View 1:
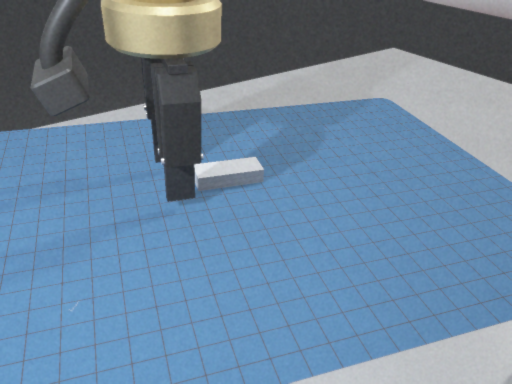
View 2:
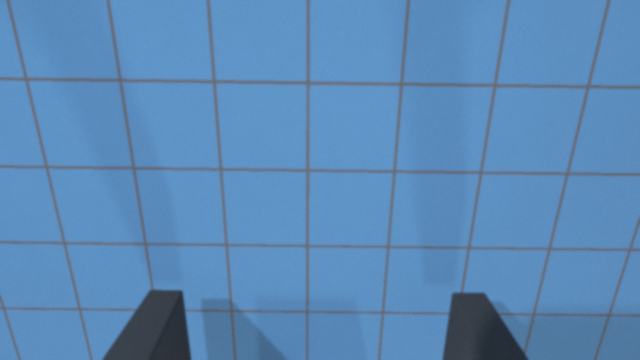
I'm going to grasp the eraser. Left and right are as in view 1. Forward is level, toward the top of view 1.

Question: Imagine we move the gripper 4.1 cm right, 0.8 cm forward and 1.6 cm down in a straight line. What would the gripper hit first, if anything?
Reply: The table
